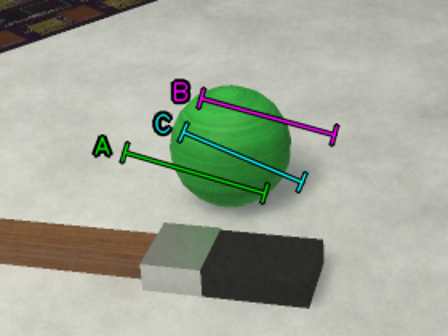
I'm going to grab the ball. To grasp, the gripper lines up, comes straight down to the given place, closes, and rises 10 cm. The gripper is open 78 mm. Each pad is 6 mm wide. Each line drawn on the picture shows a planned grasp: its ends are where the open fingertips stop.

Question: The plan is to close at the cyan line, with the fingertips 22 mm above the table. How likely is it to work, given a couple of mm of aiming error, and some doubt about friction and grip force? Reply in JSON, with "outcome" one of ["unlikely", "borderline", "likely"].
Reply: {"outcome": "likely"}
